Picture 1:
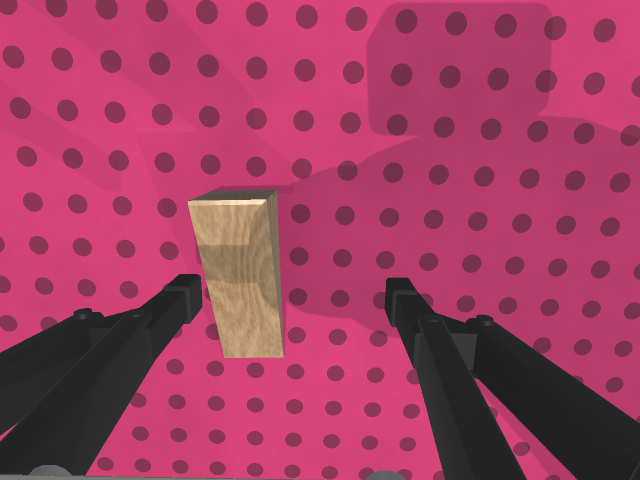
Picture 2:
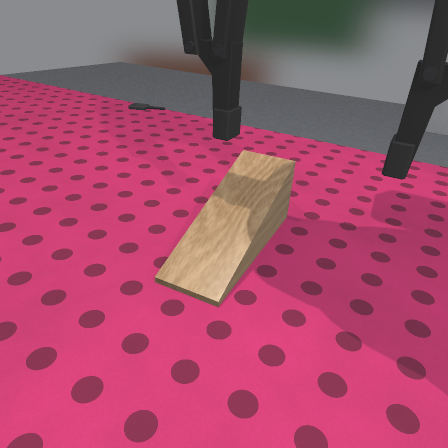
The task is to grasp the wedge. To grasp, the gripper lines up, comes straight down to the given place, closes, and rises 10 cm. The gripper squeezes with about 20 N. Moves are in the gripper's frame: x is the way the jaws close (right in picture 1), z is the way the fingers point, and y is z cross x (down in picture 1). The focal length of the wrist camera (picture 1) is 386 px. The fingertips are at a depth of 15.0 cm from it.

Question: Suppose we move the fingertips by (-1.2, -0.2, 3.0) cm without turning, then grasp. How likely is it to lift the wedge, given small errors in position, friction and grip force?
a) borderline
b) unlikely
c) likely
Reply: c

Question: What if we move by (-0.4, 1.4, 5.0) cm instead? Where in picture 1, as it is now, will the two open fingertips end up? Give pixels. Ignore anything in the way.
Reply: (224, 280) and (360, 282)

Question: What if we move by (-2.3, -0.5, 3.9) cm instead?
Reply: (178, 251) and (324, 254)

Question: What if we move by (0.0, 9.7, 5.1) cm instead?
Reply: (238, 416) and (361, 418)

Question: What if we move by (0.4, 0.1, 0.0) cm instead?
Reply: (212, 293) and (395, 296)

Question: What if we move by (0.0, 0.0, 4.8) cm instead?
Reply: (230, 256) and (370, 258)

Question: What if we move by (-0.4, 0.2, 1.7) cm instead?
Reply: (205, 282) and (369, 284)

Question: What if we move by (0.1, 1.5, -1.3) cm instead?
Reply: (196, 343) and (390, 346)

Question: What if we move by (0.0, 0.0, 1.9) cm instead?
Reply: (215, 275) and (378, 277)
